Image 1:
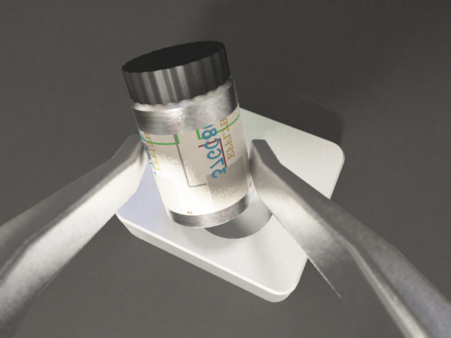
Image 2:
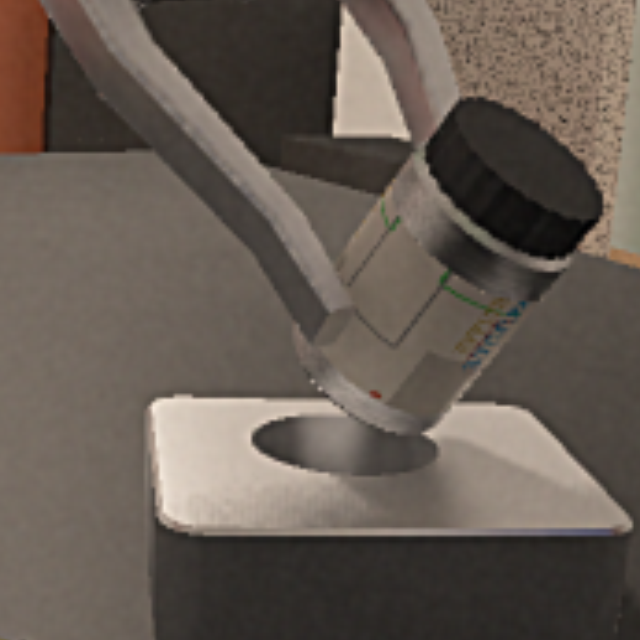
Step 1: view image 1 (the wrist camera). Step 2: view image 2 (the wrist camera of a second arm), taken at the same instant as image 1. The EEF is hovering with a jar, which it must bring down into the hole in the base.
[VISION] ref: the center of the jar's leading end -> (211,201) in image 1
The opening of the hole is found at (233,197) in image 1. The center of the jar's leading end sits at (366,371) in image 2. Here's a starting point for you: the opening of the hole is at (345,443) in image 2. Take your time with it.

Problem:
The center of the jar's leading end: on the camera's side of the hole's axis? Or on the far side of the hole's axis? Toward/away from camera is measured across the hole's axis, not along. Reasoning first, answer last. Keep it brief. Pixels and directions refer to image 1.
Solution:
Image 1: bottom at (211,201), hole at (233,197)
Image 2: bottom at (366,371), hole at (345,443)
Let g be the gap along the axis, d the offset away from image 1's camera, and s the offset to the right in image 1
s ≈ -11.3 mm
In image 1 it looks -1.8 mm out along the axis: 0.38 g + 0.92 d + 0.07 s = -1.8
In image 2 it looks 17.7 mm out along the axis: 0.95 g - 0.23 d - 0.21 s = 17.7
Solving: g = 14.4 mm, d = -7.1 mm
Answer: camera's side
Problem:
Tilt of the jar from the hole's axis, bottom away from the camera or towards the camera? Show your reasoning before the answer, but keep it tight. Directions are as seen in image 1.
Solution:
If it were straight, the jar would be seen about 22° from end-on
It's seen about 56° from end-on
Its back end leans 56 - 22 = 34° away from the camera, so its bottom points towards the camera
Answer: towards
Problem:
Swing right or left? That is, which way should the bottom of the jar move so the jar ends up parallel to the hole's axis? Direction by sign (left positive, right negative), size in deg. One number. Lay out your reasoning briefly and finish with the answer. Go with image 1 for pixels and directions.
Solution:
Bottom at (211,201)
50 mm back along its center line: (185,104)
If it were straight, that would be at (202,150)
The difference has a component of 15.4 px left
At about 2.57 px/mm, that's 15.4 / 2.57 = 6.0 mm
Its back end leans asin(6.0 / 50) = 7° that way, so its bottom points right
Answer: +7
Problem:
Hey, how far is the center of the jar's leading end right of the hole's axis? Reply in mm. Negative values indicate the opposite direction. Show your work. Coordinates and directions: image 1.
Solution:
Bottom at (211,201), hole at (233,197)
Gap along the axis ≈ 14.5 mm
Pushed straight in, it lands at (212,211)
Its miss has a component of 21.5 px left
Scale that way ≈ 1.91 px/mm
Offset = 21.5 / 1.91 = 11.3 mm
Answer: -11.3
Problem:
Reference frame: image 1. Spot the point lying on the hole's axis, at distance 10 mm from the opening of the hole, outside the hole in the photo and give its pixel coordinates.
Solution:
(232,189)
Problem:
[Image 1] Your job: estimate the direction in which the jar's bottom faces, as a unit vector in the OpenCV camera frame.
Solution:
[0.19, 0.85, 0.49]
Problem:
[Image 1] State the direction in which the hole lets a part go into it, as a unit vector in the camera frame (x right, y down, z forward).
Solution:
[0.03, 0.45, 0.89]
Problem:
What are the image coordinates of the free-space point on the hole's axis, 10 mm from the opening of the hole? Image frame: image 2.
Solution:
(348,403)
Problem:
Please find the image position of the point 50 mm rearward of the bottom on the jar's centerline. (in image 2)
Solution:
(479,223)
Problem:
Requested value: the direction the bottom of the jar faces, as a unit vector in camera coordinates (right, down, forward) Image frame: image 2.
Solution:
[-0.52, 0.67, 0.52]
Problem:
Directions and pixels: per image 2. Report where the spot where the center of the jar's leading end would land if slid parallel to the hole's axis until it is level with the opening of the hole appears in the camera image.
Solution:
(361,428)
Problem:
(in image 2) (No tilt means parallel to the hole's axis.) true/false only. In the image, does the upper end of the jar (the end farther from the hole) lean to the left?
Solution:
false
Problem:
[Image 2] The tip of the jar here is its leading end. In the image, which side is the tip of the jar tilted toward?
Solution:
Left
